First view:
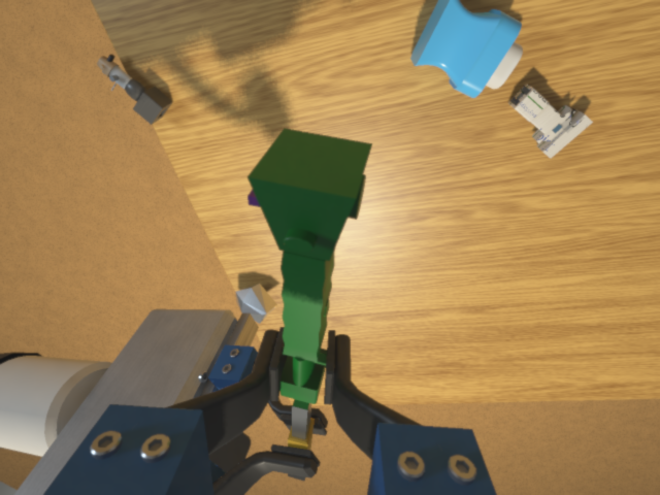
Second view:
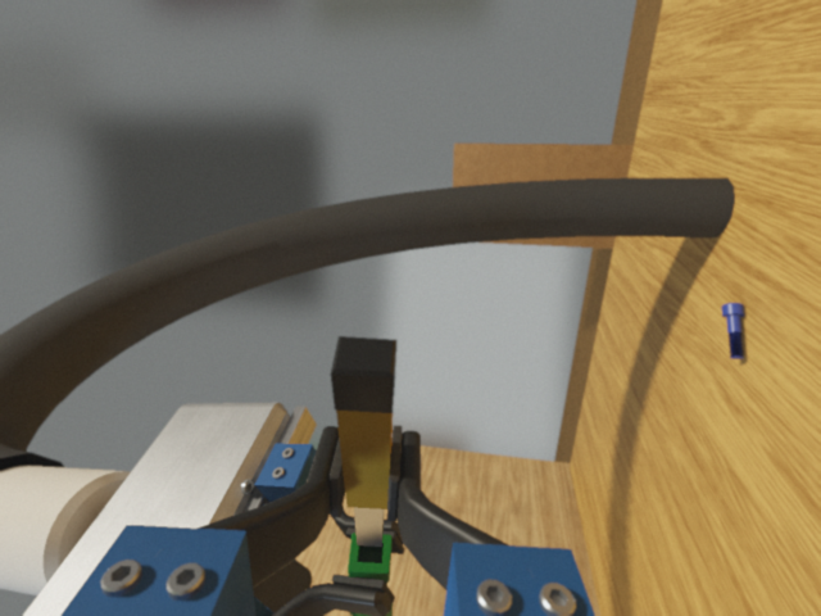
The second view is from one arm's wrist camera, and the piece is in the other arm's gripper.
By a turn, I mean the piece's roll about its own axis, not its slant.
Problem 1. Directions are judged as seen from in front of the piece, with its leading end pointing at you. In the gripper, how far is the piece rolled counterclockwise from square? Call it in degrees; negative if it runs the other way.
+10

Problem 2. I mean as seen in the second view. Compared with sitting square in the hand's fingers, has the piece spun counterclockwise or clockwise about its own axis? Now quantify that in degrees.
counterclockwise, 10 degrees

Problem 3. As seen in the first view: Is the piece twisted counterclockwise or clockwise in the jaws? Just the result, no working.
clockwise
